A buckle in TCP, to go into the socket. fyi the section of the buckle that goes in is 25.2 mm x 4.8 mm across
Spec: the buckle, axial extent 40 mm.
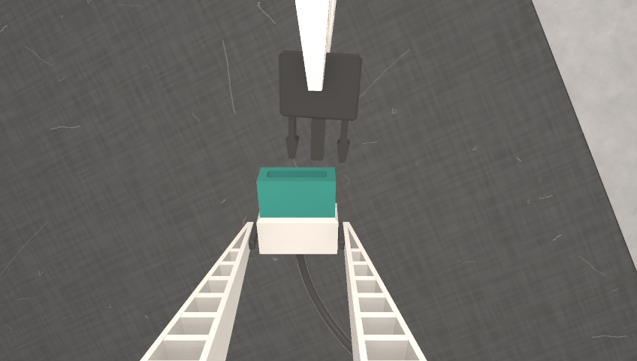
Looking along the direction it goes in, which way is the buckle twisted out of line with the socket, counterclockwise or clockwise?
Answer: It's twisted 6.8° clockwise out of line.
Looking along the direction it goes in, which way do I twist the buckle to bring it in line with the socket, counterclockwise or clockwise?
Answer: Twist it 6.8° counterclockwise.
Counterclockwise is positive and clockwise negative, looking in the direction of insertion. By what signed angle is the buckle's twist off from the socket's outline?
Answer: -6.8°
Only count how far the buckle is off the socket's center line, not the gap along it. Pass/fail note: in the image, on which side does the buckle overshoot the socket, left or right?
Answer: Right
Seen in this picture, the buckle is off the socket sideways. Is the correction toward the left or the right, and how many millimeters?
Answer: Toward the left, 8.6 mm
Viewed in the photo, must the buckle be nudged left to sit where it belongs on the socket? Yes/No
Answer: Yes
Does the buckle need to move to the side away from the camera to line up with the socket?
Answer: Yes
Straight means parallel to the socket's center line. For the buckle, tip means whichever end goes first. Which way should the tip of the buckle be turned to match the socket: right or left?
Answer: Right
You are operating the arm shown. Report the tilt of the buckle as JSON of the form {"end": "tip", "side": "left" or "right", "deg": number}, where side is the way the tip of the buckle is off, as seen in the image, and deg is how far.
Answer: {"end": "tip", "side": "left", "deg": 1.9}
